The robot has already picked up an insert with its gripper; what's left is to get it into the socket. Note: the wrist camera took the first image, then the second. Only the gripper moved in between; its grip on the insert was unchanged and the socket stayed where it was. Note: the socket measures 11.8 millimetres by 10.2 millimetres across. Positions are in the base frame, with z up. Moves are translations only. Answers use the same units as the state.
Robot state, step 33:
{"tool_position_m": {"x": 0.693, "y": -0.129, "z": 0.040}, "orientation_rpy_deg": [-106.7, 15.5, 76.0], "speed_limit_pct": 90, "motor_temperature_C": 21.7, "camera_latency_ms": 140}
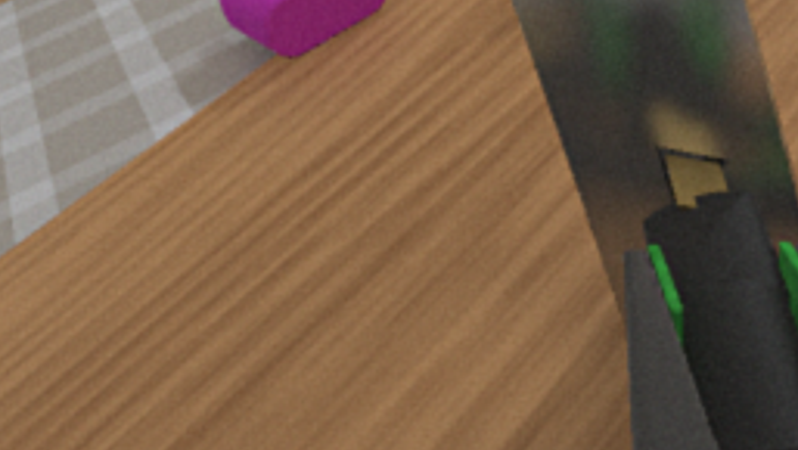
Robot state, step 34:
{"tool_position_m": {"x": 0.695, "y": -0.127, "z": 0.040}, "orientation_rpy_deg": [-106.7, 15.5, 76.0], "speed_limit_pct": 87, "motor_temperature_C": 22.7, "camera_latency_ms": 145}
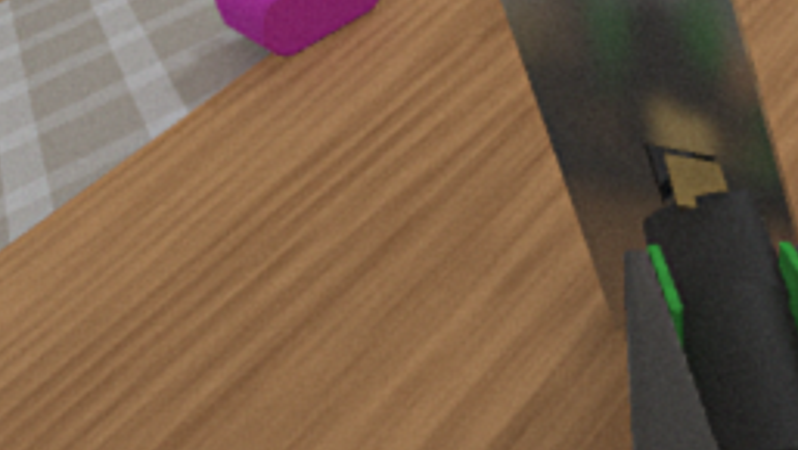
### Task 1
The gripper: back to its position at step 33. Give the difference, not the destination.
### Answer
{"x": -0.002, "y": -0.002, "z": 0.000}
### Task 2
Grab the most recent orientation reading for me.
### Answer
[-106.7, 15.5, 76.0]
